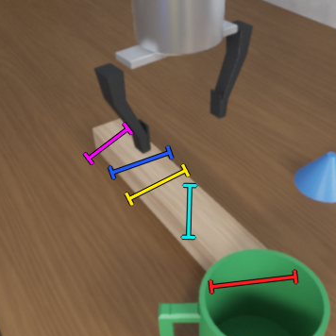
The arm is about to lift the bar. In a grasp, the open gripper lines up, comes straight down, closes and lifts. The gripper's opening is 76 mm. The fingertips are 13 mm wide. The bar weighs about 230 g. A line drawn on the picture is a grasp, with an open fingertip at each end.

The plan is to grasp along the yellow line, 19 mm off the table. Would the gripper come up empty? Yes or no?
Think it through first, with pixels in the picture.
Open fingertips: (129, 198) and (185, 170)
Way in: clear.
The fingers overlap it by 13 mm from their tips.
Width at the pads: 44 mm
Once gripped, the pads press on it head-on.
Weight: about 230 g
Center of mass: (165, 189), 10 mm horizontally from the middle of where it's gripped
The pads can hold that.
Answer: No
